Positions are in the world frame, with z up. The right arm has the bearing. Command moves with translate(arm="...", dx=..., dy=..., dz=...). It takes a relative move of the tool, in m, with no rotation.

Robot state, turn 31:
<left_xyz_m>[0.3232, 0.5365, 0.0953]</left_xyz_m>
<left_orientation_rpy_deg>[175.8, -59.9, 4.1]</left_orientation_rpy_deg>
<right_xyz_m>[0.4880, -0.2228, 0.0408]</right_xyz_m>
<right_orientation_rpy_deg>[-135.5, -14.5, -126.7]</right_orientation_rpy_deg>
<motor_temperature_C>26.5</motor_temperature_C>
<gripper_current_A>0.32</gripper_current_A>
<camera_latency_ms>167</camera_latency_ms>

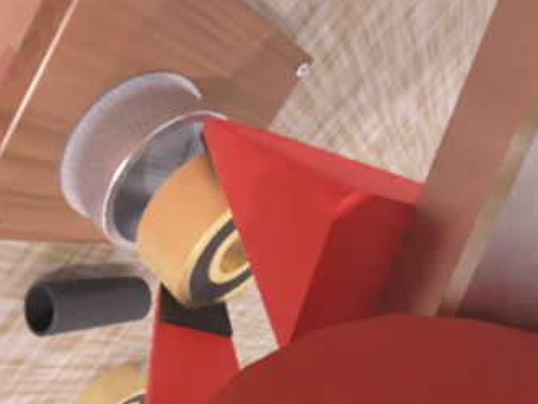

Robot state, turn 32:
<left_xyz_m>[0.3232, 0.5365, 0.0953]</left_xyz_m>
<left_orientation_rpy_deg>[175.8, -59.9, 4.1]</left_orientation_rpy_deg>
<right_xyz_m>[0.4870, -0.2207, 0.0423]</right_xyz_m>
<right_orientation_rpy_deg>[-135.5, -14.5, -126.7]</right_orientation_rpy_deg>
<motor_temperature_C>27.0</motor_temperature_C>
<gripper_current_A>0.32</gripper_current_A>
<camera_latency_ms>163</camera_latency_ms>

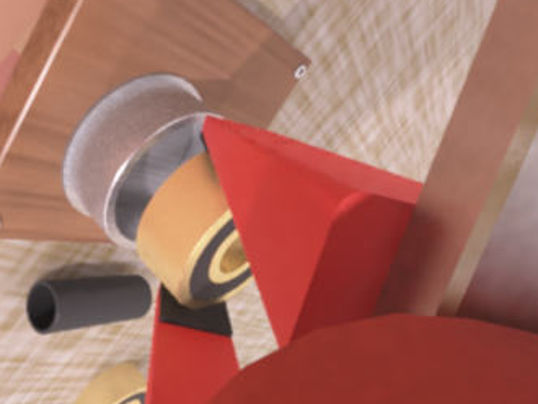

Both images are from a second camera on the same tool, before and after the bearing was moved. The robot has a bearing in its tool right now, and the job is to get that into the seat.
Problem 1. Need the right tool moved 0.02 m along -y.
translate(arm="right", dx=0.0000, dy=-0.0200, dz=0.0000)
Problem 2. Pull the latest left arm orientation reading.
[175.8, -59.9, 4.1]
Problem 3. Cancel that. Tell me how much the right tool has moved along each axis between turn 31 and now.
[-0.0010, 0.0021, 0.0015]
